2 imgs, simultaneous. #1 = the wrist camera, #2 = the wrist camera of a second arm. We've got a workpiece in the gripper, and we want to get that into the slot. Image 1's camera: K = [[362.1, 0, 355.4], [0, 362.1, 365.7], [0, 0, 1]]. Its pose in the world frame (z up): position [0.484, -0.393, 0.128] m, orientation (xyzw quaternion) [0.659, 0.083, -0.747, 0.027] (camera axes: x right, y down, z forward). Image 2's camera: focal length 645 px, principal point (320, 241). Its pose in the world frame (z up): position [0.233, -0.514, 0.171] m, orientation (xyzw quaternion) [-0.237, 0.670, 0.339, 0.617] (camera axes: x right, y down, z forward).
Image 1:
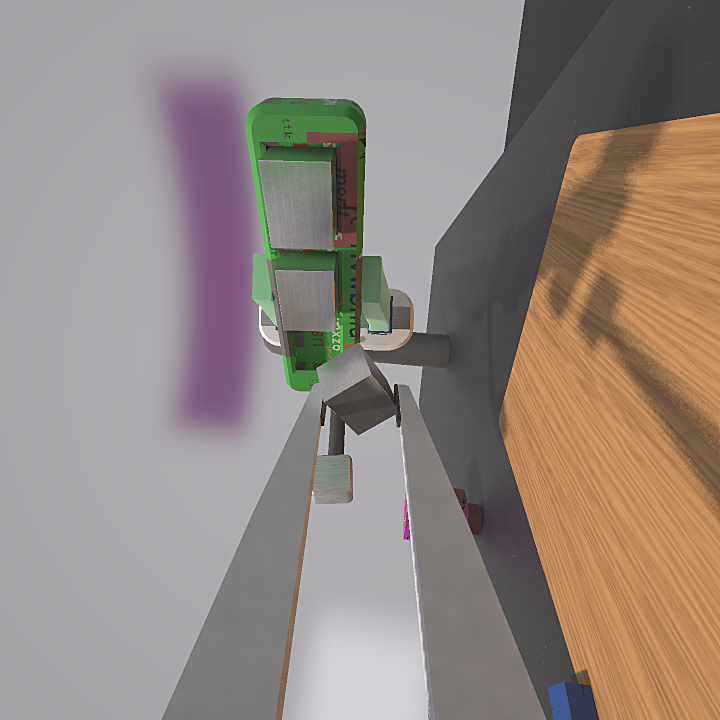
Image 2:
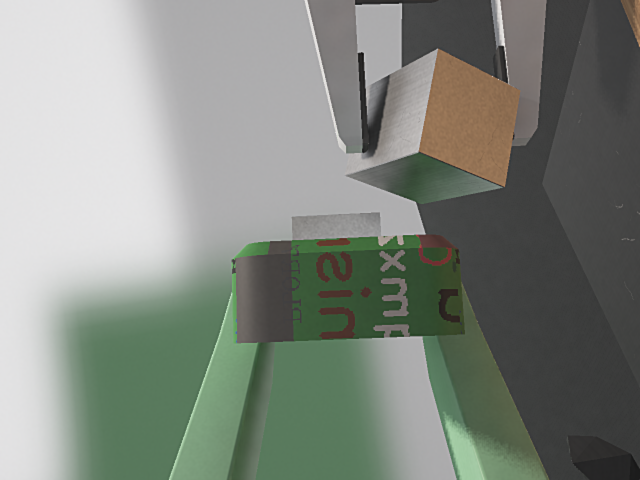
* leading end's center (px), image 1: (353, 374)
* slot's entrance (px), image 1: (316, 351)
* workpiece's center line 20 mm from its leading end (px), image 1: (363, 405)
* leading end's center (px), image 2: (420, 181)
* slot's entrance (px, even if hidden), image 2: (336, 258)
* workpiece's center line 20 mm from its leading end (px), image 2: (437, 92)
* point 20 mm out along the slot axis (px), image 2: (332, 162)
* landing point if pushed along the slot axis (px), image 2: (424, 254)
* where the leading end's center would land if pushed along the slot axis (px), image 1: (354, 351)
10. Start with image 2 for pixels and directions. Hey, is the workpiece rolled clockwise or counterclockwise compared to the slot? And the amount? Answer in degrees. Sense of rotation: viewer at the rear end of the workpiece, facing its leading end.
counterclockwise, 31°
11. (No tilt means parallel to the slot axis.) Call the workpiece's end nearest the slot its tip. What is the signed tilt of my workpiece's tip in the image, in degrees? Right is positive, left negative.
-14°
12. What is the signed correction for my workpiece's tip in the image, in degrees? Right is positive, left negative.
14°
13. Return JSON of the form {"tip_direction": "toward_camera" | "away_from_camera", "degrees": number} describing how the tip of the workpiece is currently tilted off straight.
{"tip_direction": "toward_camera", "degrees": 4}
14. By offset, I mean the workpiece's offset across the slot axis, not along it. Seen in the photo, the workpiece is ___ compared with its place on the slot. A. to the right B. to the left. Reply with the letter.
A
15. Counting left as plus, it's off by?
-18 mm
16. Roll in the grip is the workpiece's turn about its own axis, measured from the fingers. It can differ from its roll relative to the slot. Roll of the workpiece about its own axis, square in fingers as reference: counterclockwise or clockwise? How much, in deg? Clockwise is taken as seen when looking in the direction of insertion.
counterclockwise, 30°
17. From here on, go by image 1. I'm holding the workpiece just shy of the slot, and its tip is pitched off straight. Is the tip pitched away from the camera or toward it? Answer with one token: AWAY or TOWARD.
AWAY
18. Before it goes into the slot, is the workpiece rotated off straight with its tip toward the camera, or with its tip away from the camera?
It's rotated with its tip away from the camera.
